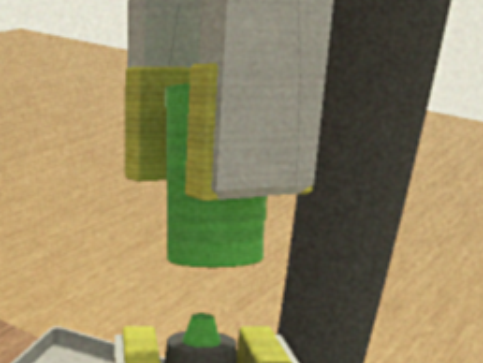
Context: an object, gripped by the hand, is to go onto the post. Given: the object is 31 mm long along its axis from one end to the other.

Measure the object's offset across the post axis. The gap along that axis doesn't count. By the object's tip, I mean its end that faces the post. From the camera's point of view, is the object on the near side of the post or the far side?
The far side.
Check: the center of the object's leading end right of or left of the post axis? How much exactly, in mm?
right, 1.7 mm
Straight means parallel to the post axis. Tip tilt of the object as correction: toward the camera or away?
As correction, the tip should be tilted 4° away from the camera.
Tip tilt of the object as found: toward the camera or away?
As found, the tip is tilted 4° toward the camera.
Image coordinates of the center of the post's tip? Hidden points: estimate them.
[202, 316]
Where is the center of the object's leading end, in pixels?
[214, 260]
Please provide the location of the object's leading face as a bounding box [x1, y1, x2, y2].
[167, 253, 263, 268]
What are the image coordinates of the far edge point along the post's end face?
[203, 312]
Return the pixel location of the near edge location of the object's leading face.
[214, 268]
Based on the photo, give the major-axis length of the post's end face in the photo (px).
23 px
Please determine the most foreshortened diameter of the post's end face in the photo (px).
7 px
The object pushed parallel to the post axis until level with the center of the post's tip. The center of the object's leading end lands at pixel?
[211, 310]
